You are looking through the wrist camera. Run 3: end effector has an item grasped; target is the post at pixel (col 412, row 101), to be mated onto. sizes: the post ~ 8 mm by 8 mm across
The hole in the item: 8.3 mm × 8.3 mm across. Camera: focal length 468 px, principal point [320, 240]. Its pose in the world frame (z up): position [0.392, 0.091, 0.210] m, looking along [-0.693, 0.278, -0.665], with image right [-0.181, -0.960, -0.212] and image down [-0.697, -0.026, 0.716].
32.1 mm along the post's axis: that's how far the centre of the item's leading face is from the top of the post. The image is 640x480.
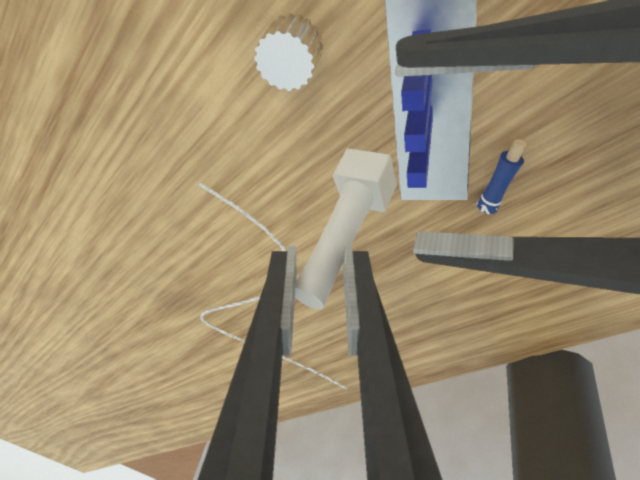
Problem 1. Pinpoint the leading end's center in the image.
[372, 167]
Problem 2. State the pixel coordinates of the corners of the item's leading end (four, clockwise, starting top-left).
[345, 147], [390, 154], [397, 186], [355, 178]
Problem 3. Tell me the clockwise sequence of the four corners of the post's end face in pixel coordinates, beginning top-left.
[400, 91], [423, 90], [424, 110], [402, 111]
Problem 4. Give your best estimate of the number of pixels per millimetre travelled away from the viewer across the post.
2.5
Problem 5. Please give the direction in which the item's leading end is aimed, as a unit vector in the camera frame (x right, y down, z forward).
[0.41, -0.81, 0.42]
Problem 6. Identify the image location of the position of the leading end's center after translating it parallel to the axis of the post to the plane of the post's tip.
[383, 115]
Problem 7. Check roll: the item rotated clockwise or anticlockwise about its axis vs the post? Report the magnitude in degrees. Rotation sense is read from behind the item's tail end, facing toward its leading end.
1 deg anticlockwise
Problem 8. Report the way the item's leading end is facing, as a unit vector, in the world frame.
[0.20, -0.26, -0.95]
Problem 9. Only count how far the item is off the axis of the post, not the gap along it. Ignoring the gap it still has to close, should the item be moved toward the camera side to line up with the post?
Yes
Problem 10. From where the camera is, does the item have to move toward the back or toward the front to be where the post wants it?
front
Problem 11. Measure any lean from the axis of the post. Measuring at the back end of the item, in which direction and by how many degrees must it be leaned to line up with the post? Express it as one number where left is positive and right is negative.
-12°
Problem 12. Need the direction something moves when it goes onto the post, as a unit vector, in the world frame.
[0.00, 0.00, -1.00]
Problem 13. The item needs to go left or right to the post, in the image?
Right
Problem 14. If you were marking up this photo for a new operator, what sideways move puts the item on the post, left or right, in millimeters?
Right, 9.4 mm
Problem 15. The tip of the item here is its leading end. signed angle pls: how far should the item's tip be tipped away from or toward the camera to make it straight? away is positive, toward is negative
+15°
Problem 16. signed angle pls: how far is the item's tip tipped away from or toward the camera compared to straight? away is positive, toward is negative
-15°
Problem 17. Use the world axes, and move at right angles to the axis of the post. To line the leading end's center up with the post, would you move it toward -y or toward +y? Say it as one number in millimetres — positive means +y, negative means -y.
-10.9
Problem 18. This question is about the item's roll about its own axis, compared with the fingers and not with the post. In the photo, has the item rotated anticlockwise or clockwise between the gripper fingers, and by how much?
It has rotated 17° anticlockwise between the fingers.
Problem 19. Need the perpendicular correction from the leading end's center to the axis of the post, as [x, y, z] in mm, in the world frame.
[5.1, -10.9, 0.0]
